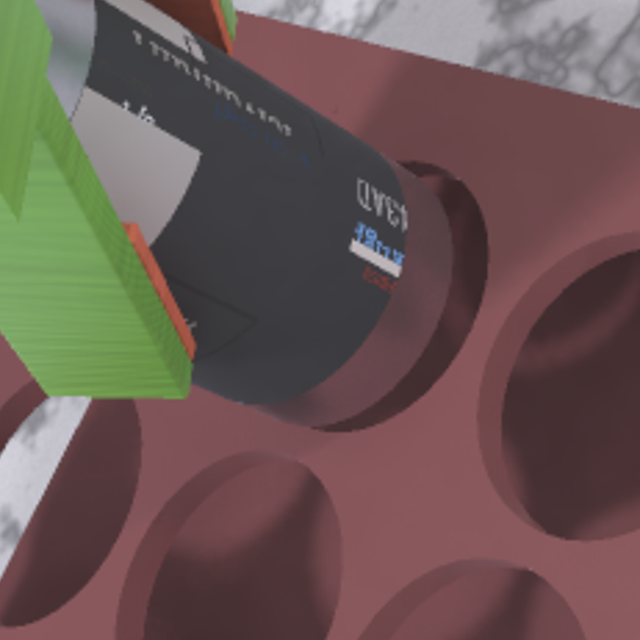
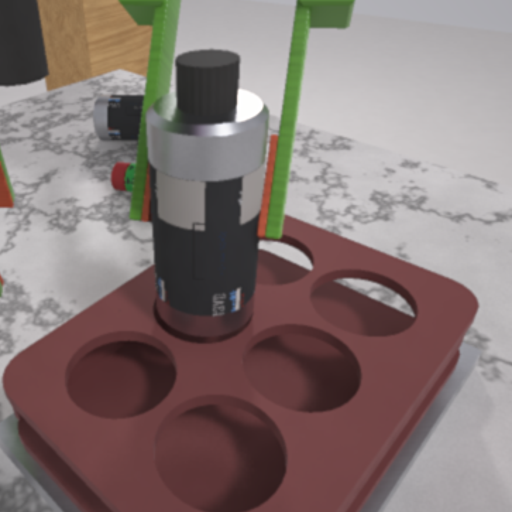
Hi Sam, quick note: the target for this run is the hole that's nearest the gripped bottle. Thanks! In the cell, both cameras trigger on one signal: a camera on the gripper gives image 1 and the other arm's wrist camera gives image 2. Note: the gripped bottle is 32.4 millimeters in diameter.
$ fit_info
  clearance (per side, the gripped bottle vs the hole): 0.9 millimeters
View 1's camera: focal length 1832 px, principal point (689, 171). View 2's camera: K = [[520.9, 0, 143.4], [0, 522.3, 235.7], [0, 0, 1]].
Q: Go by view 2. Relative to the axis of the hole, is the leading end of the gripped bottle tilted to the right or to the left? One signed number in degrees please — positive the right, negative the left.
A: -0.7
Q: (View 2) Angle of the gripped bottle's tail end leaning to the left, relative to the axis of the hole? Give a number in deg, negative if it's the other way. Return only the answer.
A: -0.7
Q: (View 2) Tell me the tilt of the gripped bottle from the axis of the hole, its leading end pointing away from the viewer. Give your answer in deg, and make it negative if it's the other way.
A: -0.3
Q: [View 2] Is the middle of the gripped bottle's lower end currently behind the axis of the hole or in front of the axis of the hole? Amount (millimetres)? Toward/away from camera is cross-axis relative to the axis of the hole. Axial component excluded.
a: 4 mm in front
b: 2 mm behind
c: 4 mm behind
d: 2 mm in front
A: d
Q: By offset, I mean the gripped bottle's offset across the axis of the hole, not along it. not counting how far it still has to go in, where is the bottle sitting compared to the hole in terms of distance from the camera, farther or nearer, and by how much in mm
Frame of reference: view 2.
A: nearer, 2 mm
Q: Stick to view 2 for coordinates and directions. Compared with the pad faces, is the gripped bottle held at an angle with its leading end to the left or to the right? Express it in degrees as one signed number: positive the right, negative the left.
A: 0.0
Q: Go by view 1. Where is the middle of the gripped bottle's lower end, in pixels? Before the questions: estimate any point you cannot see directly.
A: (350, 298)
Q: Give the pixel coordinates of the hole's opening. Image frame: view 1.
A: (370, 293)
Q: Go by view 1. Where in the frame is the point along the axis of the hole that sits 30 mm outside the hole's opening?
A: (190, 193)
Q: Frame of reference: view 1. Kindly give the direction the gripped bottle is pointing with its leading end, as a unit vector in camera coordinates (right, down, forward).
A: [0.50, 0.39, 0.78]
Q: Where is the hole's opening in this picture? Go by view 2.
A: (202, 307)
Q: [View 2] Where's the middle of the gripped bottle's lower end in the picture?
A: (204, 306)
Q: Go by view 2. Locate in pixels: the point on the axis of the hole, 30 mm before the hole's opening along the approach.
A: (202, 234)
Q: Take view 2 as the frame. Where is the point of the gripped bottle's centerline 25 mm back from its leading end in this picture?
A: (205, 245)
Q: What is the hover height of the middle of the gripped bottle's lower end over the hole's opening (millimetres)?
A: 2 mm
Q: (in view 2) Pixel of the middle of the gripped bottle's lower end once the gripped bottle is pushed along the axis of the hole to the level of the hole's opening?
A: (204, 310)
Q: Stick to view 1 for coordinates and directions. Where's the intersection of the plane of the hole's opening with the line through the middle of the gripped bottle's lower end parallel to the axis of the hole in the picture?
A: (360, 303)
